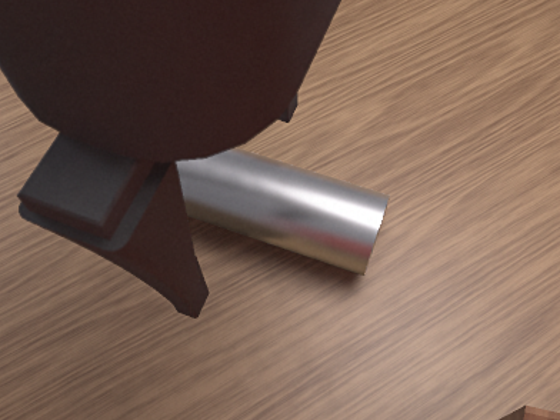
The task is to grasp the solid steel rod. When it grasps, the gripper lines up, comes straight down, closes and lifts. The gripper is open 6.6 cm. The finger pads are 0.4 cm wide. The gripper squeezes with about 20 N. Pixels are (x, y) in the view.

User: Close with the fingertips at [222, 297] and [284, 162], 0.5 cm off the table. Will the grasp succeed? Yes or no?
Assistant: Yes
